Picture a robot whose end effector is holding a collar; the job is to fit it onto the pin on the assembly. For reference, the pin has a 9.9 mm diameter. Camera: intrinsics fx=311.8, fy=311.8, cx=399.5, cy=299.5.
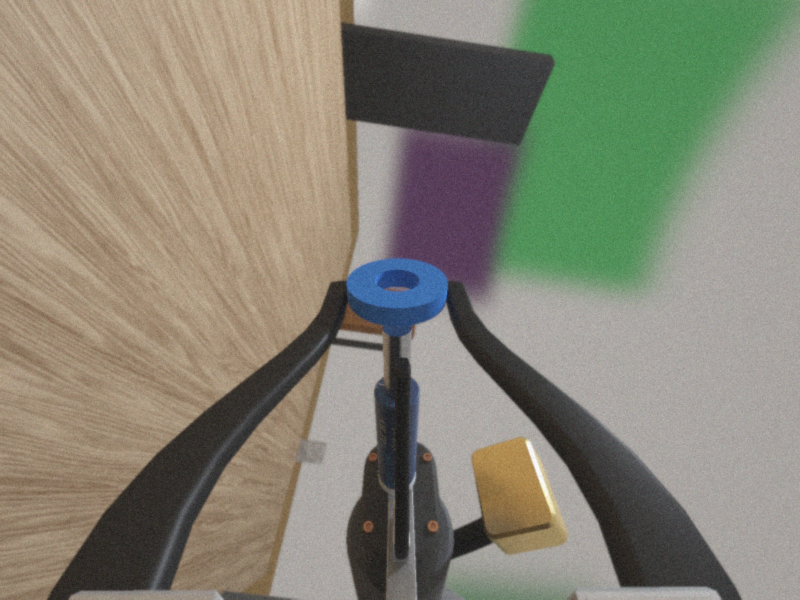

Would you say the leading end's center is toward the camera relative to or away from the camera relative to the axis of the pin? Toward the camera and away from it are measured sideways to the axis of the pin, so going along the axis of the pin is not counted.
away

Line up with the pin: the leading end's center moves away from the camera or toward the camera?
toward

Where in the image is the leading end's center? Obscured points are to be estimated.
[397, 297]

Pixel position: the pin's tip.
[397, 327]

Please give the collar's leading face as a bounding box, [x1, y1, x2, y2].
[348, 275, 445, 326]

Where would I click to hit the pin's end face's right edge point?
[411, 327]

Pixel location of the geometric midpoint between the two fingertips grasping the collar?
[397, 285]

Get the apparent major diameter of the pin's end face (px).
29 px

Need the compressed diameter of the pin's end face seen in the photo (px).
18 px

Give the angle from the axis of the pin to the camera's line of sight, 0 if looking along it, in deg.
52°

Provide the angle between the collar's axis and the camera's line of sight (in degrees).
58°

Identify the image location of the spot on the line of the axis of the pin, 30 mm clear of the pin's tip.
[397, 243]

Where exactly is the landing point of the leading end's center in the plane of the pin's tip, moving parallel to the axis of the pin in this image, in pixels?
[397, 323]

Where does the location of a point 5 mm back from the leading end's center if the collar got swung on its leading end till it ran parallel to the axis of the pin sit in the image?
[397, 284]

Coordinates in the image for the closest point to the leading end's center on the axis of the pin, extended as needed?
[397, 300]

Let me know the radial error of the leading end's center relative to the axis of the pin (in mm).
2 mm
